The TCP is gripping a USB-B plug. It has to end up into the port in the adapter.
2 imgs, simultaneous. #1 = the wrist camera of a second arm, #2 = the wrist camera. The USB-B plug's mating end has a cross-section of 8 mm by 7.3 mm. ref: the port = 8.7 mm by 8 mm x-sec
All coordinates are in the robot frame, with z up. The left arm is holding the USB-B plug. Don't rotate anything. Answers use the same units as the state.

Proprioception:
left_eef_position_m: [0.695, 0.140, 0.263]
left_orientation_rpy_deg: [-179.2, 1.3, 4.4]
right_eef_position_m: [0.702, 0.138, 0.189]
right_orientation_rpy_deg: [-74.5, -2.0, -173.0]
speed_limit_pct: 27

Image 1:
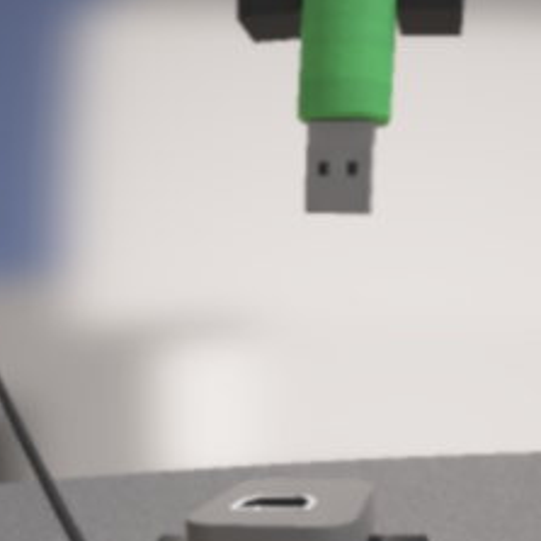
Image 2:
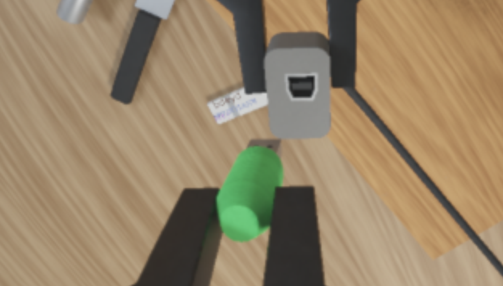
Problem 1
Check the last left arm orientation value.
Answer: [-179.2, 1.3, 4.4]
